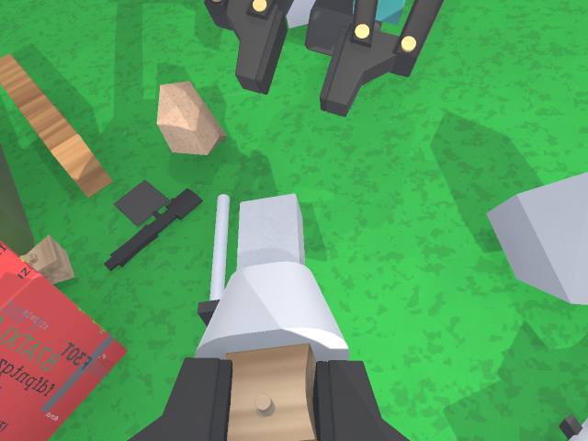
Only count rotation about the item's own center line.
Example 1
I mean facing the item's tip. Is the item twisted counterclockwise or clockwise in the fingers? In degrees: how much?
13.6 deg clockwise
